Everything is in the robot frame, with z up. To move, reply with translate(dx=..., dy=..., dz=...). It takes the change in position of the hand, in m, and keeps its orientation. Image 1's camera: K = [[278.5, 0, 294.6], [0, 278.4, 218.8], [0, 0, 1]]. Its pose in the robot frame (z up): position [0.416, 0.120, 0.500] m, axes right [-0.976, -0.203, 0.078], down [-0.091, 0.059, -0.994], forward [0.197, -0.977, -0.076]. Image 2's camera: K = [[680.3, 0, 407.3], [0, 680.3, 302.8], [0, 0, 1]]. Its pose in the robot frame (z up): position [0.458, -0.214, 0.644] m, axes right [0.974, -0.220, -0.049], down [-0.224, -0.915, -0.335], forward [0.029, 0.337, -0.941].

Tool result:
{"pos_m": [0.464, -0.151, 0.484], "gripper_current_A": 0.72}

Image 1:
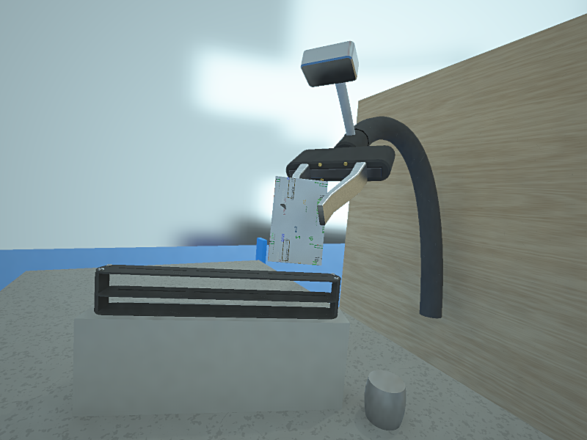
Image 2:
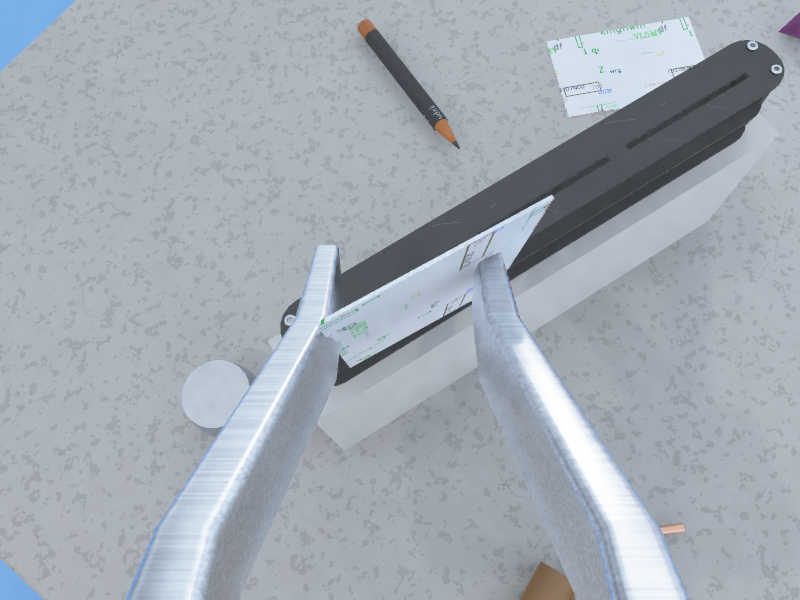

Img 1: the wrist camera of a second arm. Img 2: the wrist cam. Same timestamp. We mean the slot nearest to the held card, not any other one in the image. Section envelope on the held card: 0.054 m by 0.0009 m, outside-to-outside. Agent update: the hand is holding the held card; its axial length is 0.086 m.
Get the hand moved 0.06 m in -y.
translate(dx=0.000, dy=-0.060, dz=0.000)
